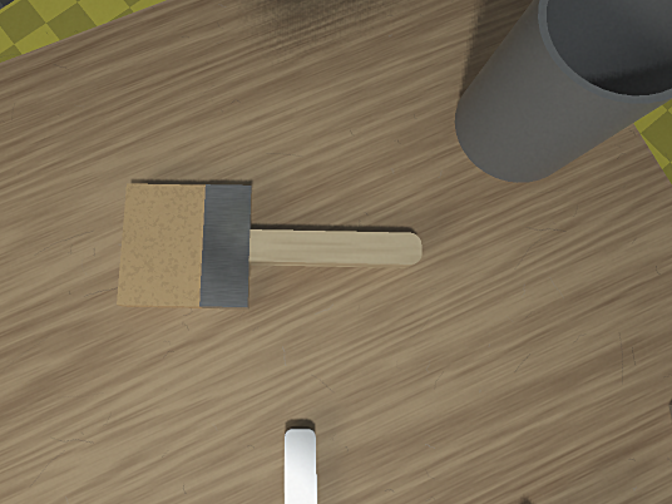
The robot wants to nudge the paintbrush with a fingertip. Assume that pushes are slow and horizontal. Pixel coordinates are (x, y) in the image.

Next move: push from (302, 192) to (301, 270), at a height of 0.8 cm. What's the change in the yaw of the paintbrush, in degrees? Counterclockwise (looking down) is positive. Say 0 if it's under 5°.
-21
